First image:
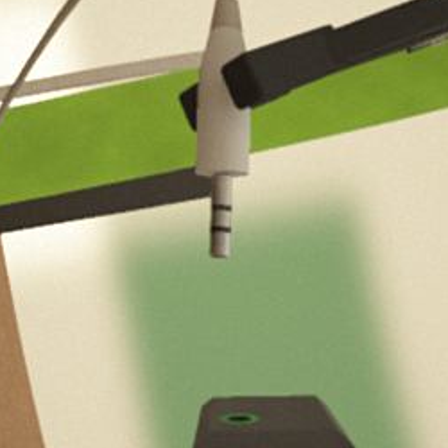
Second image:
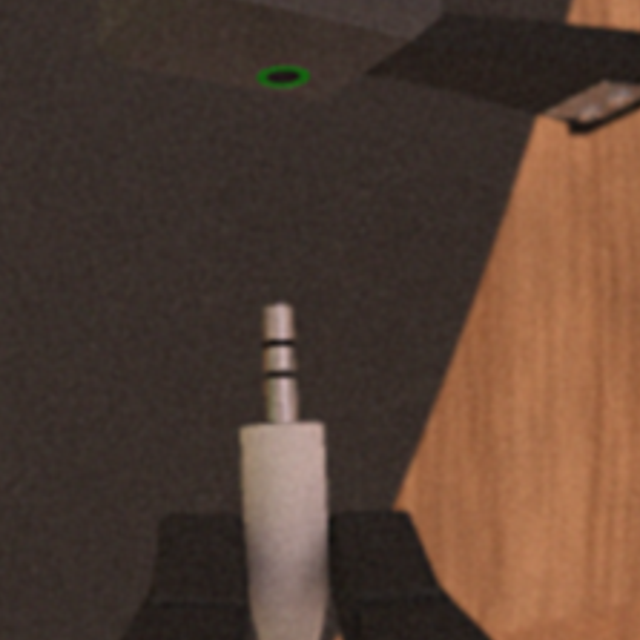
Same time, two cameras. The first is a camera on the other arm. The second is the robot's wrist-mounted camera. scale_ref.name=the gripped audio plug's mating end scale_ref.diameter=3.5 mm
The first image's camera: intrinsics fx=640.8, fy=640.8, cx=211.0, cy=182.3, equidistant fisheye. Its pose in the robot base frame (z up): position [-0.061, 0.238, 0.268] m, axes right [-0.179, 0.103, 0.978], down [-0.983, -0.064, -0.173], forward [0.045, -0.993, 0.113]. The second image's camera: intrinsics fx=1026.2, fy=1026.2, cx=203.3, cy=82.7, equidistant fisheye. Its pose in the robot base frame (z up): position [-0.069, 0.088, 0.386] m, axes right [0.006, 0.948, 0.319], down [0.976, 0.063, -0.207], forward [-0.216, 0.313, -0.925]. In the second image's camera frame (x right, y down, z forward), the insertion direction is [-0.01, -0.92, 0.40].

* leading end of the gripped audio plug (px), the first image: (219, 258)
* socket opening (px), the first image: (239, 419)
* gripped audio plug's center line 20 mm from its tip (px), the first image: (223, 138)
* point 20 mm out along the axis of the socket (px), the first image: (238, 300)
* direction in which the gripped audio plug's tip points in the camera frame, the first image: [-0.03, 0.99, -0.12]
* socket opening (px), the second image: (283, 76)
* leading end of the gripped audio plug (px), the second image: (276, 305)
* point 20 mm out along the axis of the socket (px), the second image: (289, 239)
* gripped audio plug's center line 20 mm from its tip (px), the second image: (284, 481)
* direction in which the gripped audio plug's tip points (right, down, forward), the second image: [-0.02, -0.90, 0.43]
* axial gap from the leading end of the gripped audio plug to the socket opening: 27 mm
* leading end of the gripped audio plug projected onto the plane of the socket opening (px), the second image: (270, 86)
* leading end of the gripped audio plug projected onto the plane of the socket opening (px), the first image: (220, 419)

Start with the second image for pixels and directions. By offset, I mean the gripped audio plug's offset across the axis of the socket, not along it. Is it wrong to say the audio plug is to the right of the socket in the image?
Yes

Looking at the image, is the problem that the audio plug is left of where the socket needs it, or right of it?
It's left of it.

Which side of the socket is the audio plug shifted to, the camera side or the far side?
The far side, 3 mm.

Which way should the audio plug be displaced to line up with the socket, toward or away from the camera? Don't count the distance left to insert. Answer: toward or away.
toward

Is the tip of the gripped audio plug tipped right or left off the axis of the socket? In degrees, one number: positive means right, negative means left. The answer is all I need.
-1

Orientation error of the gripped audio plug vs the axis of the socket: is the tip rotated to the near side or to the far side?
far side

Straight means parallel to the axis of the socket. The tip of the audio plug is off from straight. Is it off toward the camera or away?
away

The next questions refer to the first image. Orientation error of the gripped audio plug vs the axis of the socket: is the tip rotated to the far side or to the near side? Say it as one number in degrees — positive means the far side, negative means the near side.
0

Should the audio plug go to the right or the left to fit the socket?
It should go to the right.

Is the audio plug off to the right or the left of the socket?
It's off to the left.
